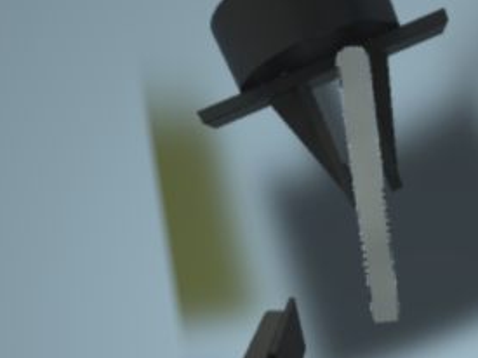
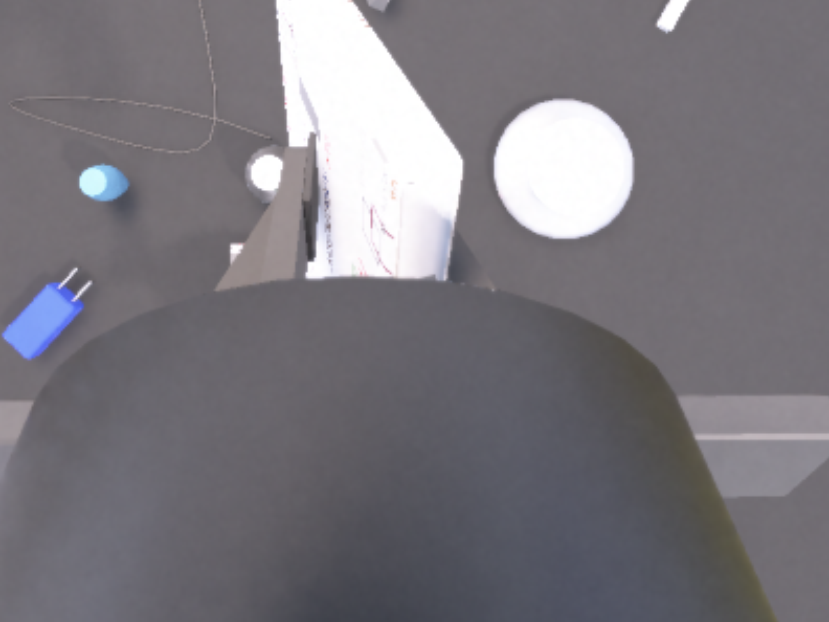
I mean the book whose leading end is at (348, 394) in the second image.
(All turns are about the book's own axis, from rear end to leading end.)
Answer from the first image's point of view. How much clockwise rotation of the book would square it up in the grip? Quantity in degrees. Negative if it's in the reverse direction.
-16
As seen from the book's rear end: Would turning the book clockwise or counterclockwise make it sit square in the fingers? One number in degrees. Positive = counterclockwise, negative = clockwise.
-16
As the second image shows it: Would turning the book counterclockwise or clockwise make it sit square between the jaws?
clockwise
